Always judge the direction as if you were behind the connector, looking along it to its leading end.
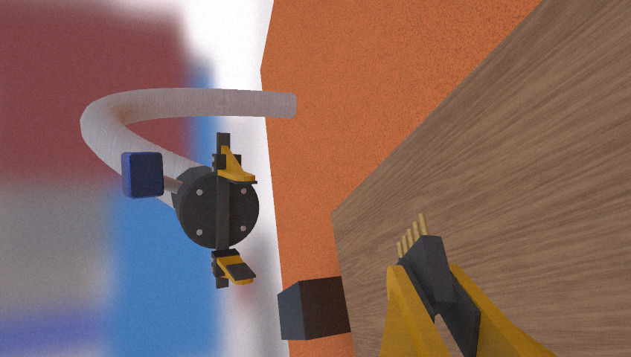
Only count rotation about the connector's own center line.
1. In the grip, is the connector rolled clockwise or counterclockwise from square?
clockwise

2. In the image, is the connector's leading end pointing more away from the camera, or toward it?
away

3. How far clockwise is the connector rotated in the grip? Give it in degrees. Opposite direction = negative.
9
